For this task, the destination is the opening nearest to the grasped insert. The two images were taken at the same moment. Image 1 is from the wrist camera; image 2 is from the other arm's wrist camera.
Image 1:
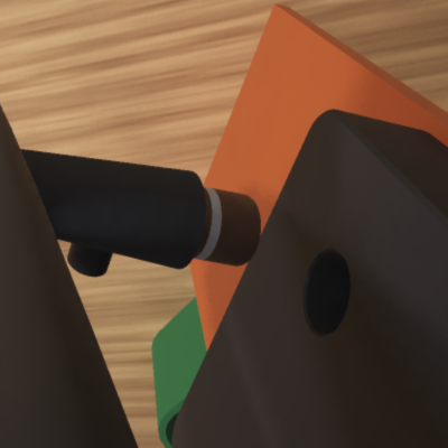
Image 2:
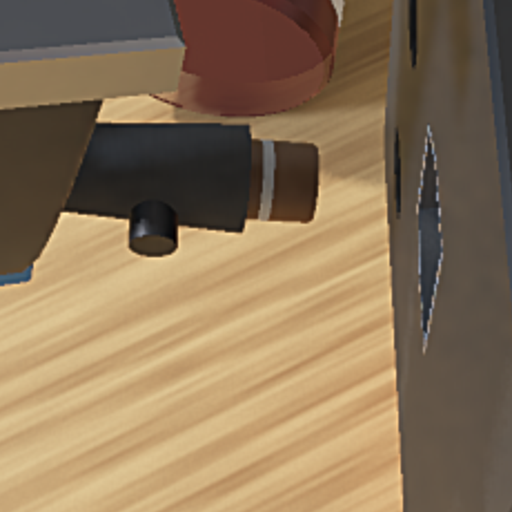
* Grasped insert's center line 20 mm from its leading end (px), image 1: (116, 206)
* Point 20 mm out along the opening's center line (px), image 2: (247, 177)
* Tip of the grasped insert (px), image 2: (313, 183)
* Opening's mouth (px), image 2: (397, 173)
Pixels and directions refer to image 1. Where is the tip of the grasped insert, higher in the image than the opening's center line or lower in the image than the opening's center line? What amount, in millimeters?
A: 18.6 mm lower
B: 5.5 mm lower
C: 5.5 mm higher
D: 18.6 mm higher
C
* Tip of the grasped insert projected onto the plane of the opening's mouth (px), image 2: (394, 181)
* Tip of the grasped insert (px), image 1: (241, 230)
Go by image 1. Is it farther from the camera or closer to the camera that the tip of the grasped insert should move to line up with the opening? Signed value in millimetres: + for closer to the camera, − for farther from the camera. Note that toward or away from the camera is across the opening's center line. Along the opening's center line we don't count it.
4.6
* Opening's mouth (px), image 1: (324, 291)
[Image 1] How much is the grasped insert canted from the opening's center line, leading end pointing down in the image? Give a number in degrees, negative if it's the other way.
-4
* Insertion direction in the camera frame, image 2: [1.00, -0.03, 0.01]
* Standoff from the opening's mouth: 11.3 mm
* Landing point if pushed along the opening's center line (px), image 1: (316, 250)
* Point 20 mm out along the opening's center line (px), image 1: (185, 253)
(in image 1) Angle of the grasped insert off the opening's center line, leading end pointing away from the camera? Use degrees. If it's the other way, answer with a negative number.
9
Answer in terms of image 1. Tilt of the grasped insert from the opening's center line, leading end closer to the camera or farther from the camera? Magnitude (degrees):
9° farther
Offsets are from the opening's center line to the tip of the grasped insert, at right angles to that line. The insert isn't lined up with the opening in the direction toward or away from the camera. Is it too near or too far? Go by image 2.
Too far
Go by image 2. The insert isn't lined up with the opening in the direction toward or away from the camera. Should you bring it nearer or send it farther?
Nearer
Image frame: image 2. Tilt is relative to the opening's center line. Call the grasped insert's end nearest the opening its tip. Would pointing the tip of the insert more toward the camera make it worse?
No
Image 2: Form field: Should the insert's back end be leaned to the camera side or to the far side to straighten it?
The back end should be leaned 8° to the far side.
